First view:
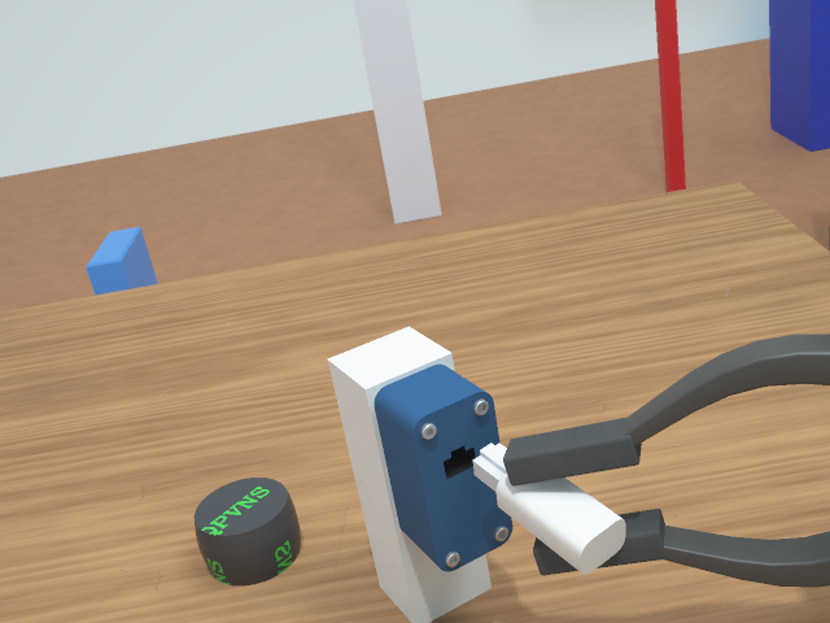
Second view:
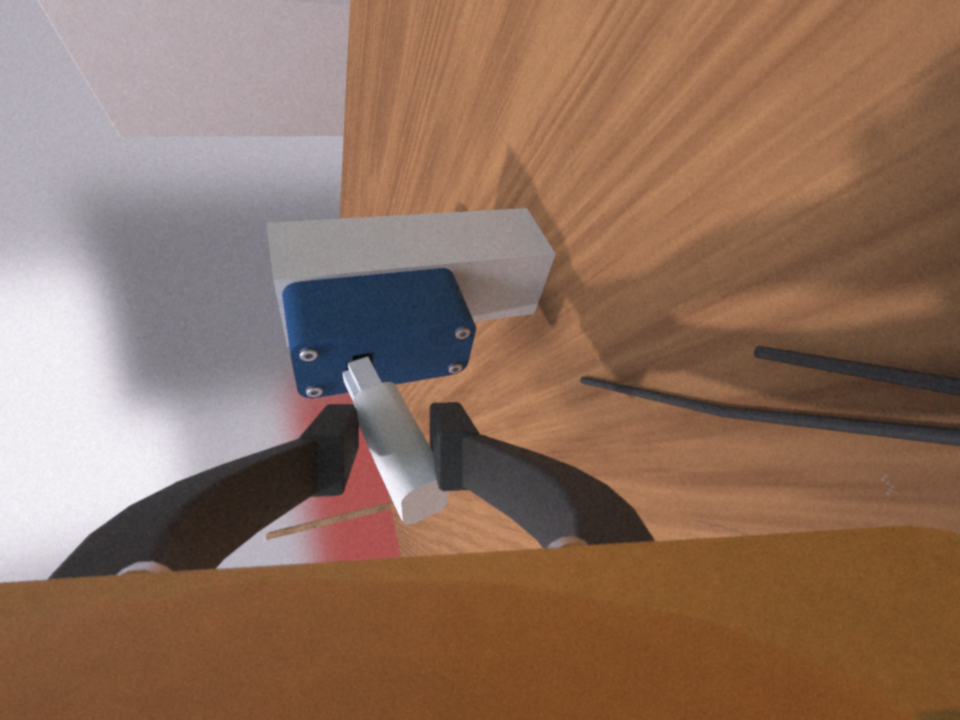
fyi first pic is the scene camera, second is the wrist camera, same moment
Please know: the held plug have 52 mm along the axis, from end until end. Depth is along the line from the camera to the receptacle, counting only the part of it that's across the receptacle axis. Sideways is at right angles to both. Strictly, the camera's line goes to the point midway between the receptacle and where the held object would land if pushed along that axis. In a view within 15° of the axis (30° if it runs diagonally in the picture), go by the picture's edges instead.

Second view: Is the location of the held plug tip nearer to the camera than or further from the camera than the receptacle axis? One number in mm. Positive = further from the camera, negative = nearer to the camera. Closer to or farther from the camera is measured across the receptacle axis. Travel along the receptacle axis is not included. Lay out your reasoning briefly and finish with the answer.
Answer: The second view: tip at (359, 371), receptacle at (363, 364)
The first view: tip at (486, 458), receptacle at (460, 463)
Let g be the gap along the axis, d the offset away from the second view's camera, and s the offset to the right in the second view
s ≈ -1.7 mm
In the second view it looks 1.9 mm out along the axis: 0.79 g + 0.61 d = 1.9
In the first view it looks -6.5 mm across the axis (down is positive): 0.89 d + 0.46 s = -6.5
Solving: g = 7.4 mm, d = -6.4 mm
So: -6.4

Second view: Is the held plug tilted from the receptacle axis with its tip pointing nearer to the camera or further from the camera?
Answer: further

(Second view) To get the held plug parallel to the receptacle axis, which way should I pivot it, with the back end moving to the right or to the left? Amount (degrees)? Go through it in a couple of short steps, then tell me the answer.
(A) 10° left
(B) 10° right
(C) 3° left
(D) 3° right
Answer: Tip at (359, 371)
50 mm back along its center line: (422, 496)
If it were straight, that would be at (393, 515)
The difference has a component of 32.7 px to the right
At about 3.78 px/mm, that's 32.7 / 3.78 = 8.7 mm
Its back end leans asin(8.7 / 50) = 10° that way, so its tip points to the left
So: A

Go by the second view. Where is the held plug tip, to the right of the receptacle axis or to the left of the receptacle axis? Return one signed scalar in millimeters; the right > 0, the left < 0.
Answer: -1.7
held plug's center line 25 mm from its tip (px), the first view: (539, 498)
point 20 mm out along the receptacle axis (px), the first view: (493, 489)
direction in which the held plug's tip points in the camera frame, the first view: [-0.60, -0.39, 0.70]
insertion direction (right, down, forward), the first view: [-0.49, -0.29, 0.82]
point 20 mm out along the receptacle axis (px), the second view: (374, 412)
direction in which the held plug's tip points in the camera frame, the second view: [-0.48, -0.66, 0.58]
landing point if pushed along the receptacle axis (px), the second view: (355, 354)
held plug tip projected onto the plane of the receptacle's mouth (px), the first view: (474, 449)

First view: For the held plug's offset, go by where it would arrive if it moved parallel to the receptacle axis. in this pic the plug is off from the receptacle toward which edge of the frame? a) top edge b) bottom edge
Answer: a
